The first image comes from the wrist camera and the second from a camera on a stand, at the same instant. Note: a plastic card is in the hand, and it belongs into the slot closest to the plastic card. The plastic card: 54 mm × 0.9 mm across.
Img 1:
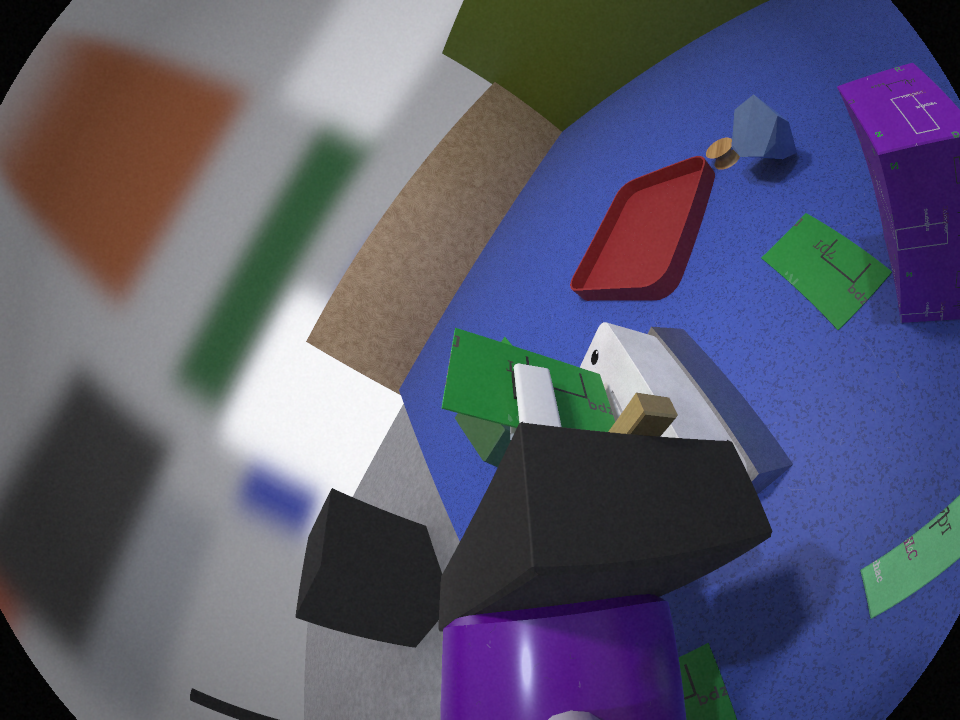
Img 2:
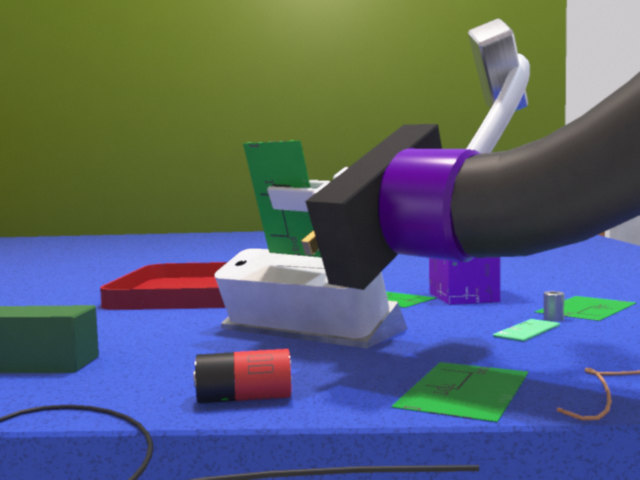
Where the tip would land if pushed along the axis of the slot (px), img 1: x=624, y=411

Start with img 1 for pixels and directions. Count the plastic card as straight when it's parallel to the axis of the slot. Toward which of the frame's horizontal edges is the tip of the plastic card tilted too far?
Toward the bottom edge

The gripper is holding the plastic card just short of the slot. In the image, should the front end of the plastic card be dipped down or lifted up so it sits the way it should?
up
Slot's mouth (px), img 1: x=627, y=424
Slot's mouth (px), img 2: x=307, y=267
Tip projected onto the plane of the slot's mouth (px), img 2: x=299, y=265
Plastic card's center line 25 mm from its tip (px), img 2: x=289, y=223

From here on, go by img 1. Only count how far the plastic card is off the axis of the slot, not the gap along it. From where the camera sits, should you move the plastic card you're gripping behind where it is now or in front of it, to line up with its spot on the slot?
In front

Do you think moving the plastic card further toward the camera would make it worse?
No
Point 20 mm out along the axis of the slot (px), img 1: x=595, y=419

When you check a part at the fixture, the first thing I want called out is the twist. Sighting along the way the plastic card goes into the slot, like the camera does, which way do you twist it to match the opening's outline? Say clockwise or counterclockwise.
counterclockwise
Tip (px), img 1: x=611, y=409
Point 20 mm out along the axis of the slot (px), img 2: x=300, y=243
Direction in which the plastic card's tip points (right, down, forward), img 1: [0.94, 0.29, 0.19]
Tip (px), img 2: x=296, y=255

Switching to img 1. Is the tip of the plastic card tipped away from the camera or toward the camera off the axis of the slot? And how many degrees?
Away, 2.8°

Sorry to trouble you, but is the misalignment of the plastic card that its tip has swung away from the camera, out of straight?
Yes
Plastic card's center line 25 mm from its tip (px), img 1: x=570, y=397

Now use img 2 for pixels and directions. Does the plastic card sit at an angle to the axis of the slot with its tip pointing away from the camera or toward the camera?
Toward

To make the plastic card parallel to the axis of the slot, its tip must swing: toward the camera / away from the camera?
Away

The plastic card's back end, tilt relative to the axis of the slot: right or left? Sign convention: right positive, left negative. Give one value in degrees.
2.8
